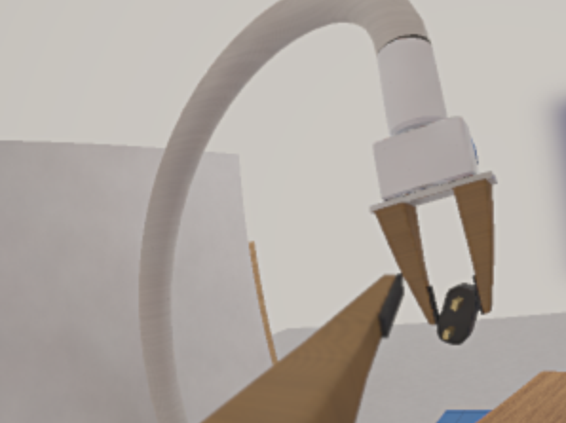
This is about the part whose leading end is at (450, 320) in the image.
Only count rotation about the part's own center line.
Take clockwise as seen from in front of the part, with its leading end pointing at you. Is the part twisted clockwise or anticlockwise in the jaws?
clockwise

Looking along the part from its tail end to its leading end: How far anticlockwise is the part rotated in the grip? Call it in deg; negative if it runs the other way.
30.8

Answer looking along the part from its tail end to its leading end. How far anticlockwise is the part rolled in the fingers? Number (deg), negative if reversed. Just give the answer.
30.8
